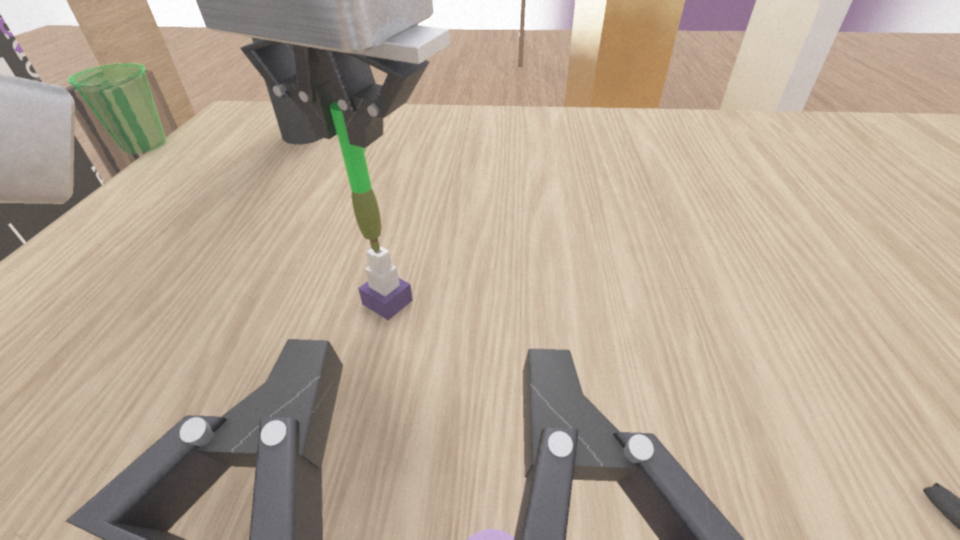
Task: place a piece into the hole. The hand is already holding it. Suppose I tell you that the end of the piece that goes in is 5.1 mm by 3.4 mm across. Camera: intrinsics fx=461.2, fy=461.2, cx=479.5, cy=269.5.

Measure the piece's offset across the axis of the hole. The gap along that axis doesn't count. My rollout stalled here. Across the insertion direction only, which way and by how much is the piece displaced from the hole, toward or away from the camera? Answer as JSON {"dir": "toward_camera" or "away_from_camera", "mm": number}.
{"dir": "toward_camera", "mm": 3.3}
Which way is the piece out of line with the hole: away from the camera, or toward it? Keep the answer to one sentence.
It is out of line toward the camera.
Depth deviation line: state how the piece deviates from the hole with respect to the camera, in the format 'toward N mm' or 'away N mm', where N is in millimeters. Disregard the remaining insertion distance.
toward 3.3 mm
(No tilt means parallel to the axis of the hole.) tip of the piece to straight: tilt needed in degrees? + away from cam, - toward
-2°
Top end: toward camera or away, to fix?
away
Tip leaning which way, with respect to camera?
Away from the camera.
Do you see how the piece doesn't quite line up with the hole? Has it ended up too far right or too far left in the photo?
It's ended up too far left.
